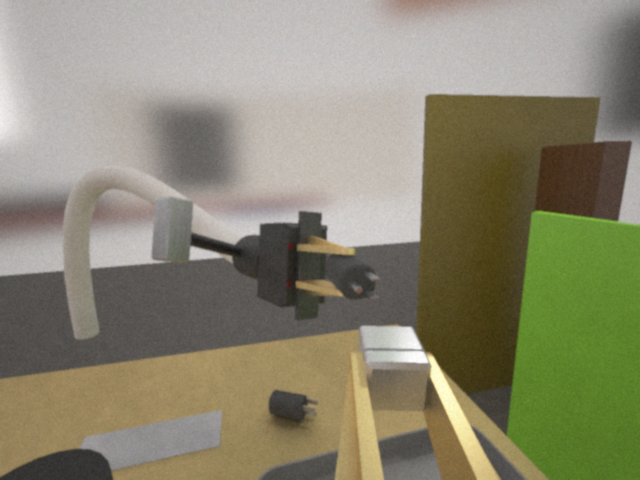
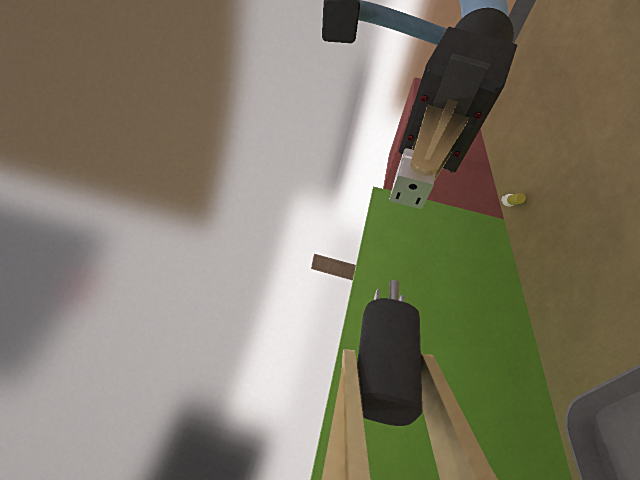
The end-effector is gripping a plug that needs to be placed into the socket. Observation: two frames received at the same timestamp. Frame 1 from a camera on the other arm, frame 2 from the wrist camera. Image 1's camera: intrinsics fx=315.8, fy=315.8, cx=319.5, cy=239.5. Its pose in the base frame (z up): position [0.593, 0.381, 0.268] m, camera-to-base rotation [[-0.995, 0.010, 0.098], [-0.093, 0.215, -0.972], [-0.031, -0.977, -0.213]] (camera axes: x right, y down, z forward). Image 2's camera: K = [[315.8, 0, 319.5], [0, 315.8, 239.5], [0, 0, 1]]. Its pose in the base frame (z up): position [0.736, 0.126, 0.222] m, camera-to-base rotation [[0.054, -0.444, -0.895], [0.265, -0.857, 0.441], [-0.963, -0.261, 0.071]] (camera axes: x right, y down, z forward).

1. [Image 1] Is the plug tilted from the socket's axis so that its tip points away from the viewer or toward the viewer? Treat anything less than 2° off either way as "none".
none

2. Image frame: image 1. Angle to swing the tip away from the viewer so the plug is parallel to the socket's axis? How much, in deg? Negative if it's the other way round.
0

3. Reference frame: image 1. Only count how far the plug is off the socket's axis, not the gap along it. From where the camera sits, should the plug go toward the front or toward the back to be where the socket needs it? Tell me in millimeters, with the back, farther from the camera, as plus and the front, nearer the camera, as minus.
-2 mm

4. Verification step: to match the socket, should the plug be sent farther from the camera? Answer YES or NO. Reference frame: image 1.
NO
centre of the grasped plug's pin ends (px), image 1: (367, 289)
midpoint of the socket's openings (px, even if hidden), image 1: (385, 347)
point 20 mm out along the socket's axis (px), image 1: (377, 324)
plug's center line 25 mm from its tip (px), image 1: (354, 278)
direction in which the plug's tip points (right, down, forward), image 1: [0.24, 0.17, -0.96]
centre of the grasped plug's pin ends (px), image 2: (391, 289)
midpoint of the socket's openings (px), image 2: (410, 193)
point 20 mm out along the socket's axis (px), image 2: (404, 218)
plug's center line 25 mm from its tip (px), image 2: (389, 332)
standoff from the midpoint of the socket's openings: 66 mm
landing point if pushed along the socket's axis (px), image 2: (412, 194)
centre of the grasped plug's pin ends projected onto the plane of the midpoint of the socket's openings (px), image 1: (386, 350)
